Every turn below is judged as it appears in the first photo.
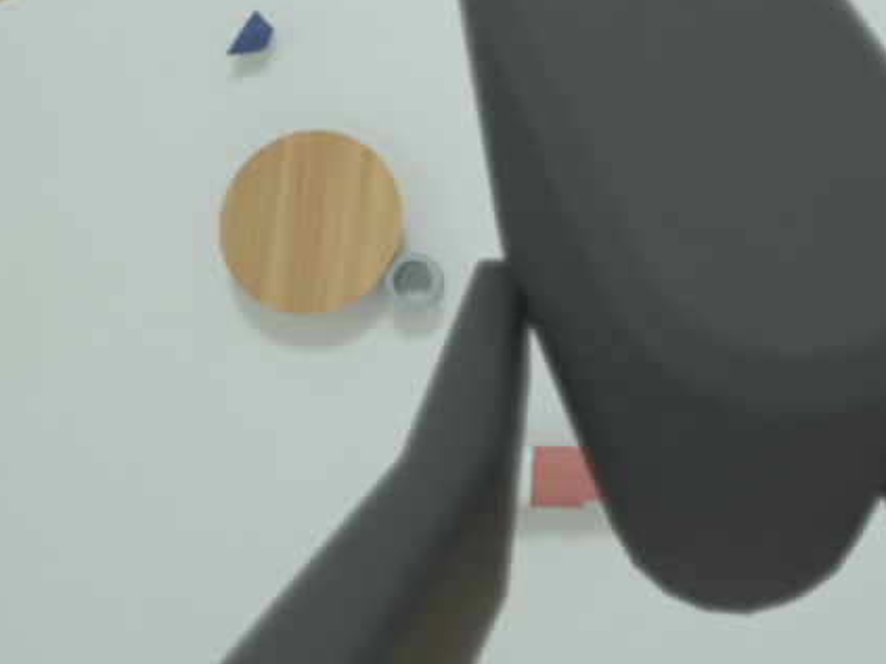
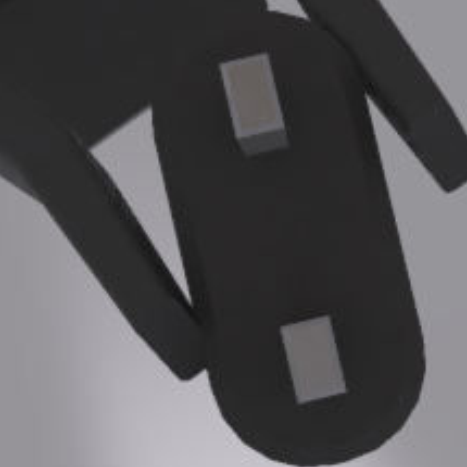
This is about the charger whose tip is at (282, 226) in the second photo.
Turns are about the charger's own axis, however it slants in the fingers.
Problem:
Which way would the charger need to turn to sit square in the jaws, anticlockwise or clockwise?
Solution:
Clockwise
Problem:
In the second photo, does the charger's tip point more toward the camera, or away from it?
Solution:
Toward
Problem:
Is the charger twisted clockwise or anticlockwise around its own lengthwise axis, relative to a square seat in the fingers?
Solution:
Anticlockwise
